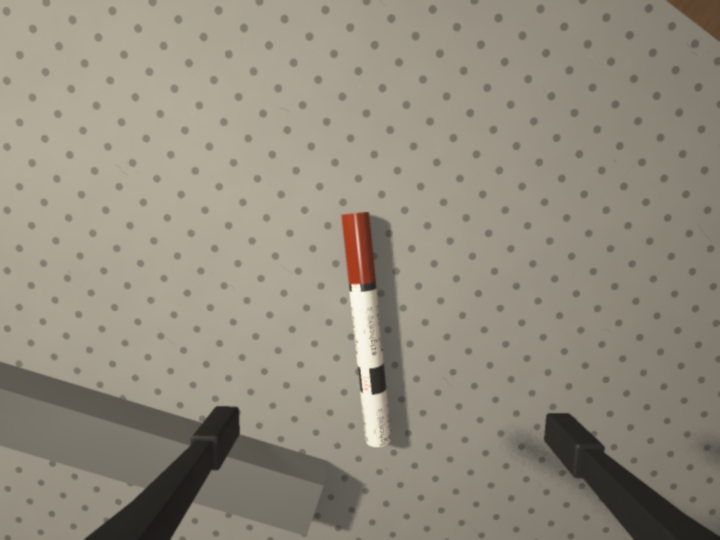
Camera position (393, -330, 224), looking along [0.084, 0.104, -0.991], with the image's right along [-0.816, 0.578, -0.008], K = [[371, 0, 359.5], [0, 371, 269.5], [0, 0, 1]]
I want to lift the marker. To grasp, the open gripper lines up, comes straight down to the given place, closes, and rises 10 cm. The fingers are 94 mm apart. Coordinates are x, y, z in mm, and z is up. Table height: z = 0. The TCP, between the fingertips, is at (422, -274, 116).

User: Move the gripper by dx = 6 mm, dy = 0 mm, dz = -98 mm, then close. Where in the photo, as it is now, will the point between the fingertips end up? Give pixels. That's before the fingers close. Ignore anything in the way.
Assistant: (369, 336)

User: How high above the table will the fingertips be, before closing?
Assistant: 18 mm

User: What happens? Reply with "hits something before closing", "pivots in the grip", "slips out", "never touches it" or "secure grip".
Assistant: never touches it

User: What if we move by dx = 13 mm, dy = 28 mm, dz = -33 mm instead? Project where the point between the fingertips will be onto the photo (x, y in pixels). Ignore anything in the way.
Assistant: (398, 450)

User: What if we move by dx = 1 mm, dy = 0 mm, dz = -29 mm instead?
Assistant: (383, 384)

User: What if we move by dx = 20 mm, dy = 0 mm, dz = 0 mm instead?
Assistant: (339, 458)

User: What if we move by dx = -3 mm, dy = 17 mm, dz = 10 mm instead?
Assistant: (437, 483)

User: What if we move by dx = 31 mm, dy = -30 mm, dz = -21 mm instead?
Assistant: (271, 374)

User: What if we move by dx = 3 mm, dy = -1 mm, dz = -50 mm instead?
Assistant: (376, 364)

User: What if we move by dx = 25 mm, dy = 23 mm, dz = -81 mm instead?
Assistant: (366, 398)
